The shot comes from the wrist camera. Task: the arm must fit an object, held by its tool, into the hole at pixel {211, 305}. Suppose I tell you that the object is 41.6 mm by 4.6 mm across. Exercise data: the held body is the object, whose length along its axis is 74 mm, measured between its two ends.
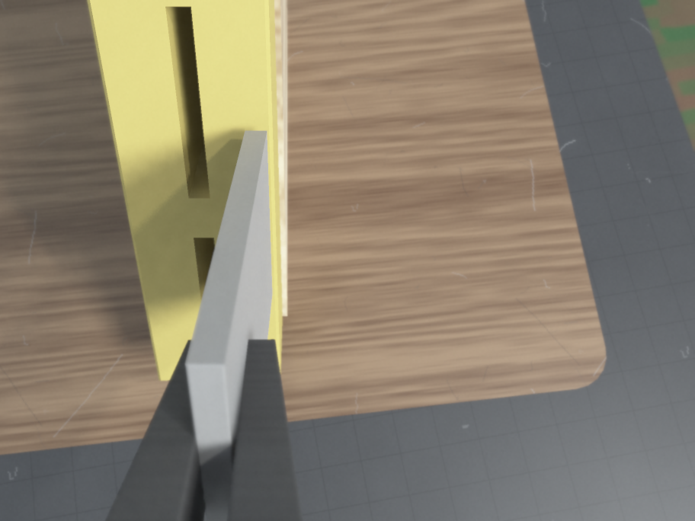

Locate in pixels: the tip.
(259, 218)
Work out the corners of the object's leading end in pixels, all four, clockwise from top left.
(245, 130), (267, 130), (272, 293), (253, 293)
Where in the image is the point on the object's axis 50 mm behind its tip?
(236, 363)
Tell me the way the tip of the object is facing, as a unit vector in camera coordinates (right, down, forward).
[0.02, -0.57, 0.82]
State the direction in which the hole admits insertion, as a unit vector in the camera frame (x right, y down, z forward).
[-0.01, -0.61, 0.79]
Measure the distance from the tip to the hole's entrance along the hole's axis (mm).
4.9 mm
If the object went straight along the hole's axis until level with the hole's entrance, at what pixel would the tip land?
(260, 207)
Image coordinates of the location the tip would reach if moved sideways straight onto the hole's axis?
(209, 317)
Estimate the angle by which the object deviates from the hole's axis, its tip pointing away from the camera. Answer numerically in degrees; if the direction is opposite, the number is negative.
2.4
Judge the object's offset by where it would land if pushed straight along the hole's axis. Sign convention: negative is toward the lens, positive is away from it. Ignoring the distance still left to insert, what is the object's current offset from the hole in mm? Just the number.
-31.3
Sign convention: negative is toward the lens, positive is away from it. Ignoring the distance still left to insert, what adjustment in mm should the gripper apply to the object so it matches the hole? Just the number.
31.3
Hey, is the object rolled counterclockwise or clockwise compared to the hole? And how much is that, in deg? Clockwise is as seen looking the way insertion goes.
0.0 deg
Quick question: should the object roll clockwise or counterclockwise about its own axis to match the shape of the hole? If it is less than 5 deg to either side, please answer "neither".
neither
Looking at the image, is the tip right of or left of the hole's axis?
Right
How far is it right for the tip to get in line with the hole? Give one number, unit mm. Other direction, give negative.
-8.8
